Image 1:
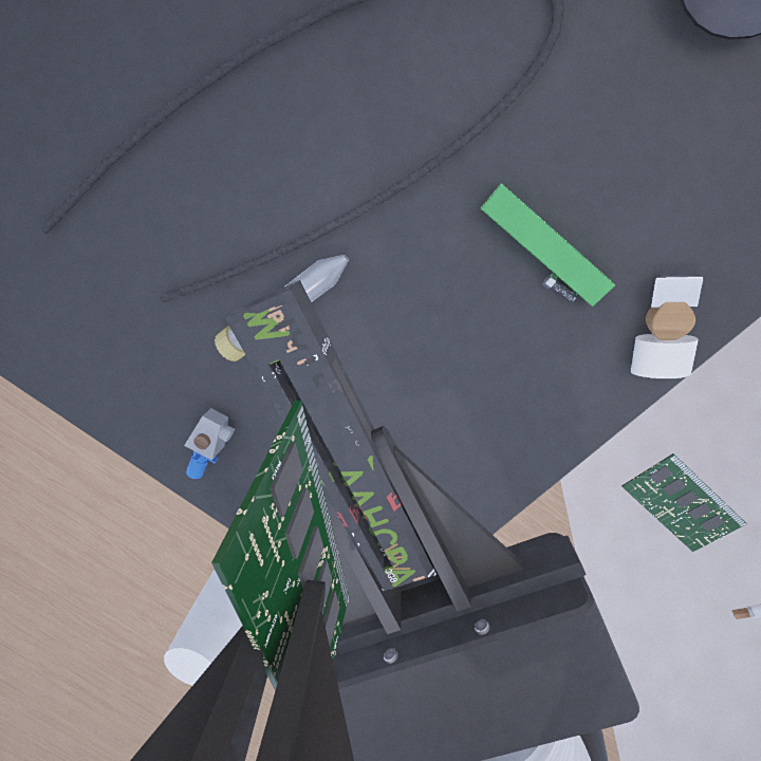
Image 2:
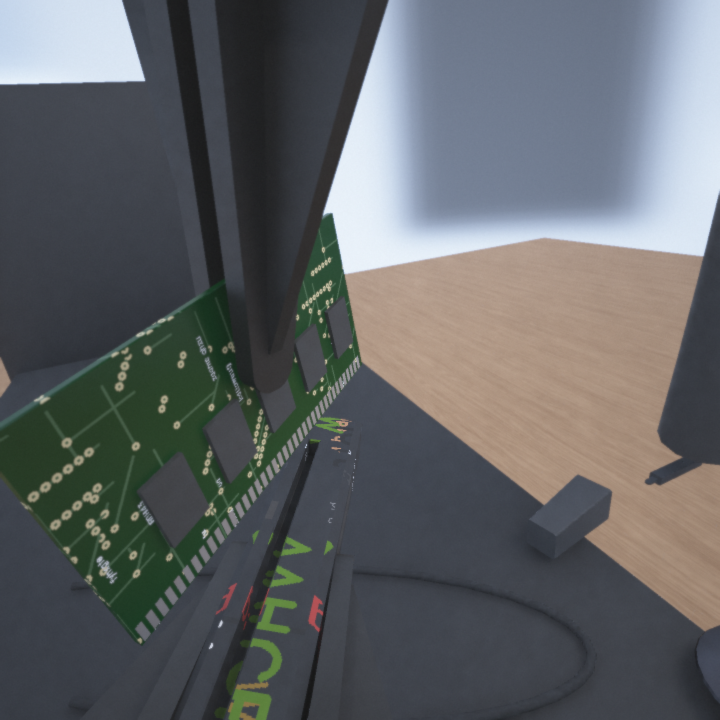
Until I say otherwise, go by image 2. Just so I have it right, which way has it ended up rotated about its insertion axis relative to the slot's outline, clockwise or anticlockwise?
Clockwise
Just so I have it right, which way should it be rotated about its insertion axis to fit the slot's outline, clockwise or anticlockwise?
Anticlockwise
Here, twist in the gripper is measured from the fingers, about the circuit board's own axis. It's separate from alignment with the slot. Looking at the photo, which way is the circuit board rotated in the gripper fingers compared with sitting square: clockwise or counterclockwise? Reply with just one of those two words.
counterclockwise
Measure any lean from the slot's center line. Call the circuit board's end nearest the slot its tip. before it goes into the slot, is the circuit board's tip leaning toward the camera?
no
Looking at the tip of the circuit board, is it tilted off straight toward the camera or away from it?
Away
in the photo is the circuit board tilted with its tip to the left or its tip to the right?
right
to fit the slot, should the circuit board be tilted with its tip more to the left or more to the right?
left
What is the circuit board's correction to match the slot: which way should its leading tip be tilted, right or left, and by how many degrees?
Left, 15 degrees
